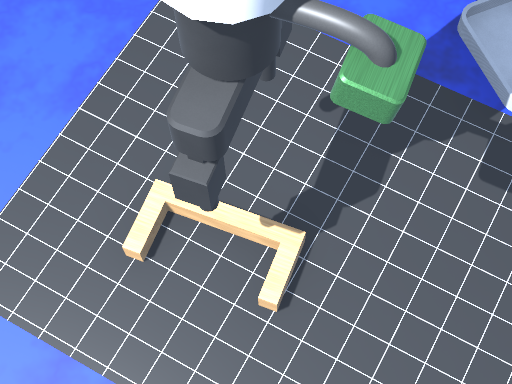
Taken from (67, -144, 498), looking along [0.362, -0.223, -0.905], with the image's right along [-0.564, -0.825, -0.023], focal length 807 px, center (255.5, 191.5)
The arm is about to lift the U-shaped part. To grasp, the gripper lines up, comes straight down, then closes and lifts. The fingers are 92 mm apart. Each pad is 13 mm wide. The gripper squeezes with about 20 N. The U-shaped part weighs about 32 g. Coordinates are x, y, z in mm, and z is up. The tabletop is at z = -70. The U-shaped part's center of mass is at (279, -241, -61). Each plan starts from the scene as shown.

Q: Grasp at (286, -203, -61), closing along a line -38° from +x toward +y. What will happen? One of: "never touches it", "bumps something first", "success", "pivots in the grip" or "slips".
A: bumps something first

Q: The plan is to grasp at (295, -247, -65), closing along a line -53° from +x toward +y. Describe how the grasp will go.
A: It's held firmly, and lifts cleanly.

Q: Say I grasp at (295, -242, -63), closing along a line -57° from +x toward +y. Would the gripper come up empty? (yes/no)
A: no

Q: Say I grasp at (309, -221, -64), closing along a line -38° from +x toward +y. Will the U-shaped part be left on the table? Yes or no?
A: No

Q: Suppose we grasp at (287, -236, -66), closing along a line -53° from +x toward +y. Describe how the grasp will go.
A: It's held firmly, and lifts cleanly.

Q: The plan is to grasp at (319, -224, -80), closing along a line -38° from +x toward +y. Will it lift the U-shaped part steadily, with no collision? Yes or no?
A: No

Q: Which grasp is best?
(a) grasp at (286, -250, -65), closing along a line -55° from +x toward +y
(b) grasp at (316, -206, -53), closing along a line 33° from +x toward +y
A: (a)

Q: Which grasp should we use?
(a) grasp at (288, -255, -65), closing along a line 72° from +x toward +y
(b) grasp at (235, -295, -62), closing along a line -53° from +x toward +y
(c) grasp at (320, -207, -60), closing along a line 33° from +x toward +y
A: (c)
